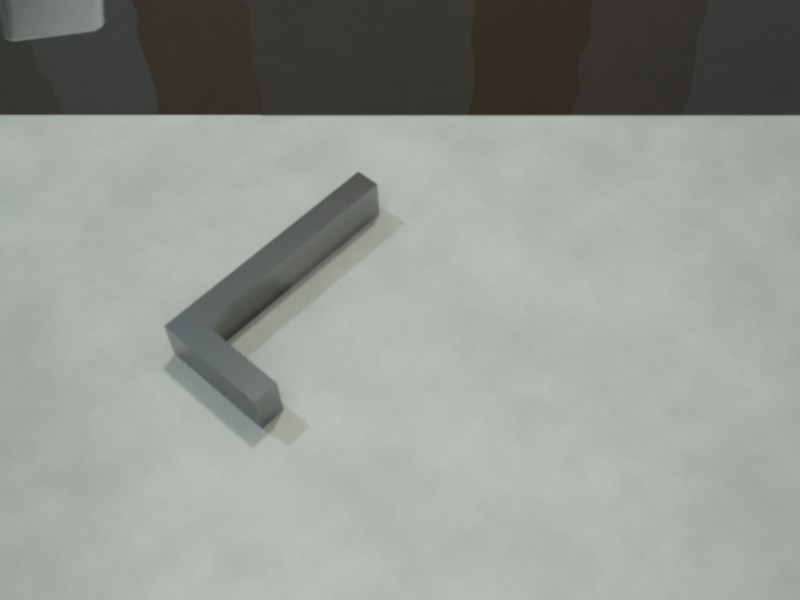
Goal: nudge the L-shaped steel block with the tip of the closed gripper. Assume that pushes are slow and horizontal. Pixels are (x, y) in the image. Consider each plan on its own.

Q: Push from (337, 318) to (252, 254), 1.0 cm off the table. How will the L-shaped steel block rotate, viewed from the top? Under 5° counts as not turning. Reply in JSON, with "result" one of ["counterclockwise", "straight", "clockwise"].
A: {"result": "counterclockwise"}

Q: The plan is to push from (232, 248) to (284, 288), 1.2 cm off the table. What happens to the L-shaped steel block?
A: It slides, and turns clockwise by about 20° (seen from above).

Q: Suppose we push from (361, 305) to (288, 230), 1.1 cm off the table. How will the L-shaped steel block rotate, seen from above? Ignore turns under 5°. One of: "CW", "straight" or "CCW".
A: CCW

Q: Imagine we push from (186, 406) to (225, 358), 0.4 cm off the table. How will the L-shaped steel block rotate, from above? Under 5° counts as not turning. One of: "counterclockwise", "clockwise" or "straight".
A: straight

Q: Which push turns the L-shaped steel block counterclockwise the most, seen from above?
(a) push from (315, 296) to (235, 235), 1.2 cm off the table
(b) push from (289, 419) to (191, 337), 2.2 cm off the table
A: (a)

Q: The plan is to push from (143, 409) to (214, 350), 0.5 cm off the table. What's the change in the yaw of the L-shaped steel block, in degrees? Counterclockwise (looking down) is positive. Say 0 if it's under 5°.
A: 0
